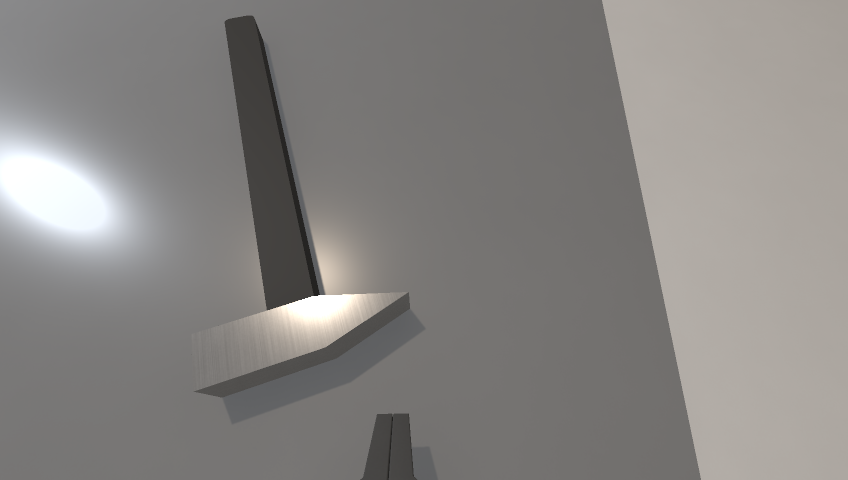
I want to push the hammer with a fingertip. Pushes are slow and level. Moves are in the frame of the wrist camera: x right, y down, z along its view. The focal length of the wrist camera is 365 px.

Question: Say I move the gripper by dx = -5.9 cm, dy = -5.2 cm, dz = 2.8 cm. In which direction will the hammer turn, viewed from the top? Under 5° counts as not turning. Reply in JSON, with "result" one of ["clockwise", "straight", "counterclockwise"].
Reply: {"result": "straight"}

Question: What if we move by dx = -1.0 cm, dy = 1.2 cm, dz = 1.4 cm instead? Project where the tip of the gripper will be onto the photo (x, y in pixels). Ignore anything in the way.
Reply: [373, 440]

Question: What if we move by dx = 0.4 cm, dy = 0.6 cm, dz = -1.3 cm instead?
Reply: [401, 466]

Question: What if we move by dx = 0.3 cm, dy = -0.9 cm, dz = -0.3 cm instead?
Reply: [400, 411]
